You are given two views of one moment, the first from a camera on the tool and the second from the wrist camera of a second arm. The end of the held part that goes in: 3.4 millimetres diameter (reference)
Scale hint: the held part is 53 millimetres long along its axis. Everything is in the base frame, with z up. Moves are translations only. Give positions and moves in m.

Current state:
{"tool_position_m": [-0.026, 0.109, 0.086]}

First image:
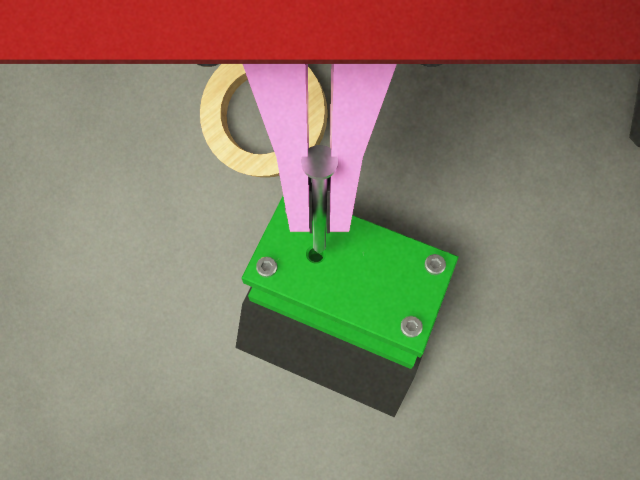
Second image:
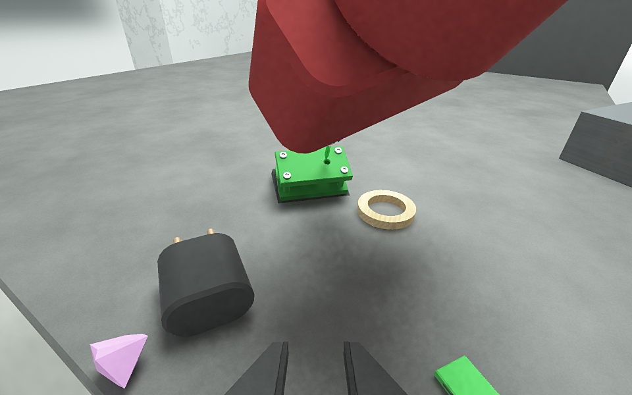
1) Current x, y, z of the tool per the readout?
[-0.026, 0.109, 0.086]
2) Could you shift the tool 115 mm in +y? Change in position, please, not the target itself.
[0.000, 0.115, 0.000]
